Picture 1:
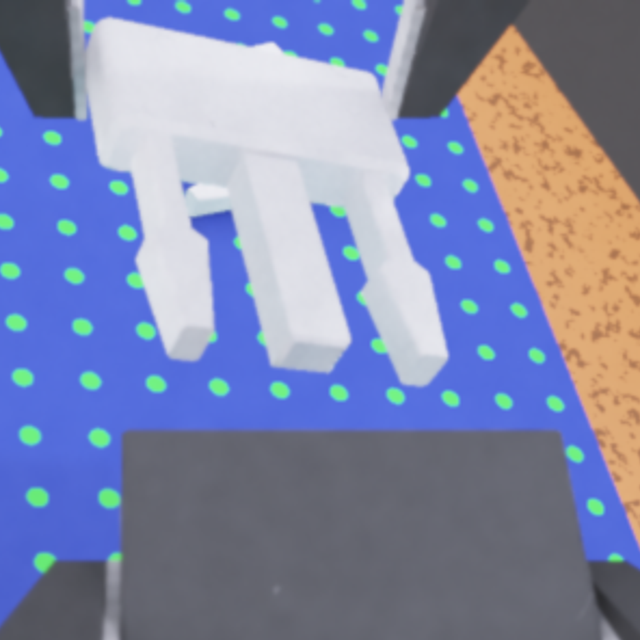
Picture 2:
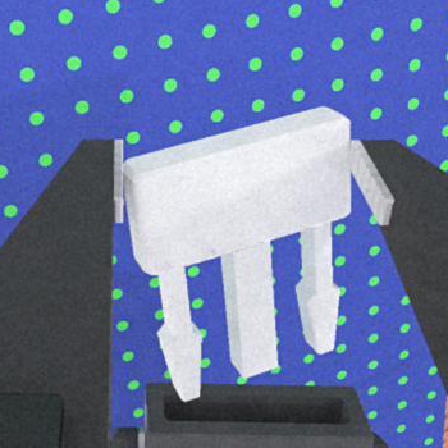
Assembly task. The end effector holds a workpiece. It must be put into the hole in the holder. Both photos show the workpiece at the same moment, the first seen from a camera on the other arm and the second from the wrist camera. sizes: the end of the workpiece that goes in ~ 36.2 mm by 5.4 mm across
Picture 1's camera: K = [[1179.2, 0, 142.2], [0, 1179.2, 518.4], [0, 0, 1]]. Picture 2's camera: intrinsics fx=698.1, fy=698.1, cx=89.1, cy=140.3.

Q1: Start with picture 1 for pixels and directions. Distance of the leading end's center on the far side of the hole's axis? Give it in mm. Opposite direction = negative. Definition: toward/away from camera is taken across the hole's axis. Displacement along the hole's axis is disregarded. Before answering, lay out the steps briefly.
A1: Picture 1: leading end at (312, 357), hole at (332, 462)
Picture 2: leading end at (254, 365), hole at (254, 408)
Let g be the gap along the axis, d the offset away from picture 1's camera, and s the offset to the right in picture 1
s ≈ -1.3 mm
In picture 1 it looks 11.8 mm out along the axis: 0.86 g - 0.51 d = 11.8
In picture 2 it looks 7.8 mm out along the axis: 0.68 g + 0.73 d + 0.06 s = 7.8
Solving: g = 13.0 mm, d = -1.3 mm
Answer: -1.3
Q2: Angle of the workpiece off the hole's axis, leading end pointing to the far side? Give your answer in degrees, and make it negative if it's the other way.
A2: -2
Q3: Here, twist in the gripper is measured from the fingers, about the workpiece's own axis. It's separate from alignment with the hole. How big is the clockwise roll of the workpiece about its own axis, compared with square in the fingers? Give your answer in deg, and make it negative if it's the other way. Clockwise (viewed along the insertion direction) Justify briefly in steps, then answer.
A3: Across its leading end, its midline runs from (175, 341) to (437, 371)
Square in the fingers, that would run from (166, 373) to (455, 341)
So it's rolled about 19° counterclockwise
Answer: -19
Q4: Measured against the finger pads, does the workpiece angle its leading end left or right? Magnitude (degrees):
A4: Right, 8 degrees
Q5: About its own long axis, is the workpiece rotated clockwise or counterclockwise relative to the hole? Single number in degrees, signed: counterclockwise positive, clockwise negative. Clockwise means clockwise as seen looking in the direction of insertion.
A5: 19
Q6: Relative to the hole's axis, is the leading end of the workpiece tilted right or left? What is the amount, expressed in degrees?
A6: Right, 9 degrees
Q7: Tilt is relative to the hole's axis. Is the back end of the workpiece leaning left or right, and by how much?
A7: Left, 9°
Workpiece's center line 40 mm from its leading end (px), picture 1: (245, 116)
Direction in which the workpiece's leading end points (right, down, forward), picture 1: [0.14, 0.84, -0.52]
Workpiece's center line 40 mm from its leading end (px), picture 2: (240, 186)
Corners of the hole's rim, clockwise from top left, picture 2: (162, 393), (343, 397), (352, 424), (163, 420)
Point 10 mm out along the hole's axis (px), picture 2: (259, 372)
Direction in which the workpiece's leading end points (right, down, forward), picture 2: [0.15, 0.91, 0.39]
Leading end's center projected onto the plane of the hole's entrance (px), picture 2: (248, 412)
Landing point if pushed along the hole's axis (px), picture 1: (320, 457)
